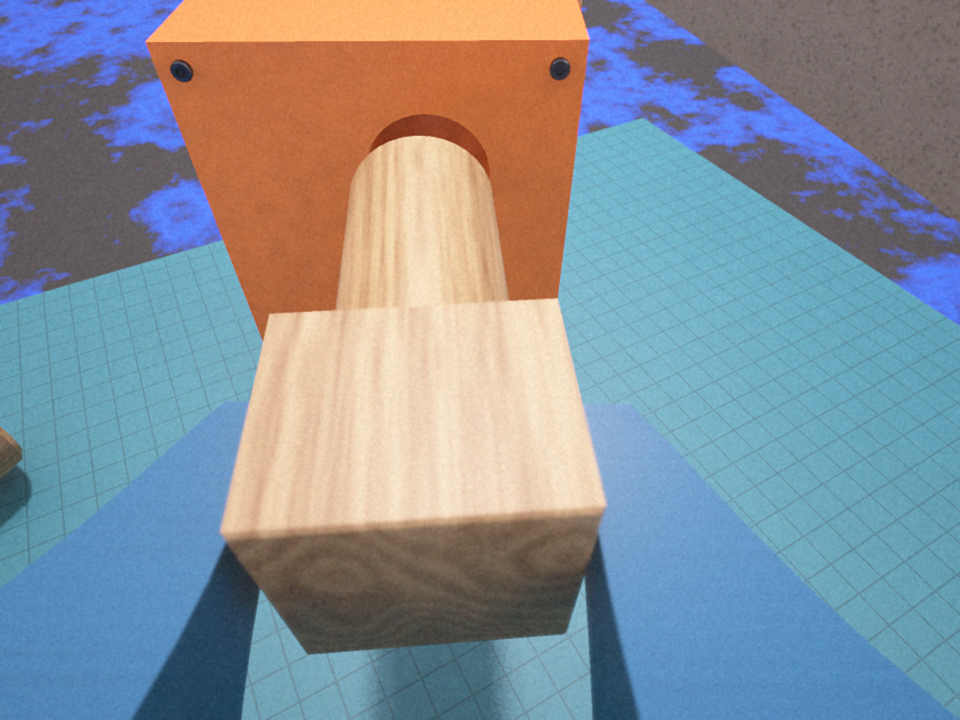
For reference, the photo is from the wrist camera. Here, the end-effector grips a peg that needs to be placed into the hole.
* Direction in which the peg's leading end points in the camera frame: [-0.07, -0.74, 0.66]
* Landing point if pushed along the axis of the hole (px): (427, 144)

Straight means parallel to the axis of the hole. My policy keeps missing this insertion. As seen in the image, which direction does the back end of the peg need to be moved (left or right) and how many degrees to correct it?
Left, 4 degrees

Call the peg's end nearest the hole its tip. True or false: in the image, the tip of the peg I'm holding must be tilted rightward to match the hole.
True

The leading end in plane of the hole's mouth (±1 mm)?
No

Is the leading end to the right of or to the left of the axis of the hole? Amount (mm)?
Left, 1 mm

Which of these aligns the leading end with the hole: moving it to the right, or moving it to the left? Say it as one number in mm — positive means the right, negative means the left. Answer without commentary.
1
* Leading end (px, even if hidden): (421, 198)
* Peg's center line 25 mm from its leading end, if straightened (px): (413, 277)

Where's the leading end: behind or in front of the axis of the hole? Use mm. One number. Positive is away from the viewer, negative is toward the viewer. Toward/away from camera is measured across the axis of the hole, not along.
-7

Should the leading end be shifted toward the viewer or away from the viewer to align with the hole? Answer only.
Away
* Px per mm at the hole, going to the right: 4.2
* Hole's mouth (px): (428, 173)
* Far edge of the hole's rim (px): (423, 224)
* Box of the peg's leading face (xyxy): [358, 140, 483, 247]
